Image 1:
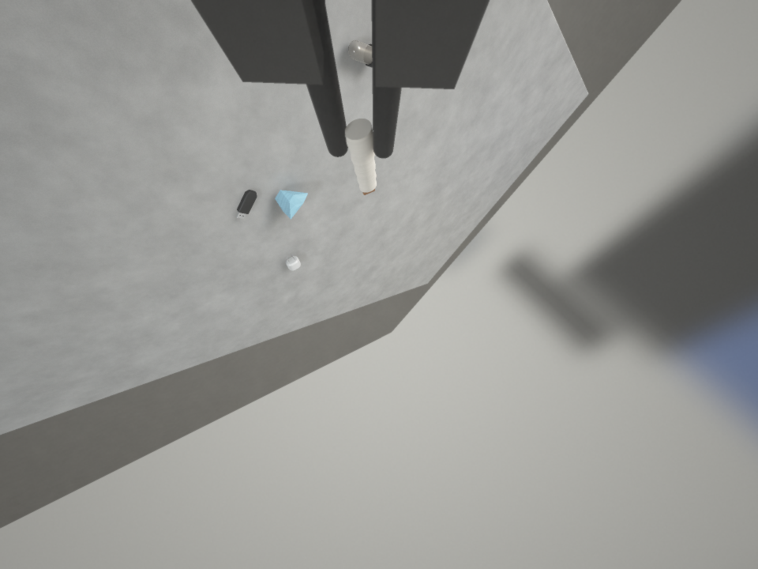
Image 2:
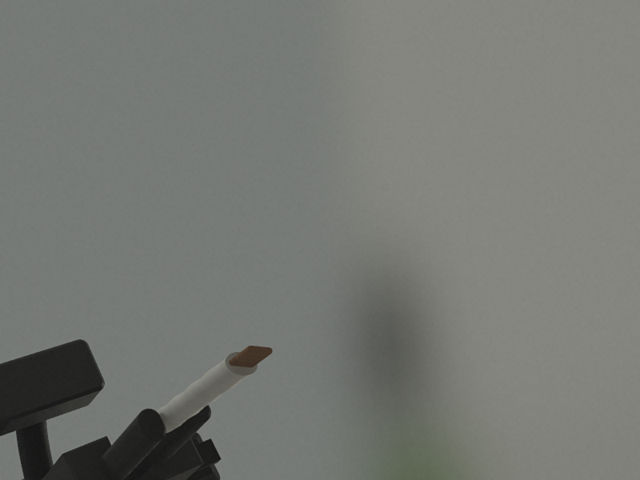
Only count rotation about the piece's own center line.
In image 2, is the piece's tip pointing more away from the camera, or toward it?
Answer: toward
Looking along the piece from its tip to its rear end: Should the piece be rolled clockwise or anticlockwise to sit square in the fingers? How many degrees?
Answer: 24° anticlockwise
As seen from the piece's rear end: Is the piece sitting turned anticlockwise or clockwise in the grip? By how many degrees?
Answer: 24° anticlockwise
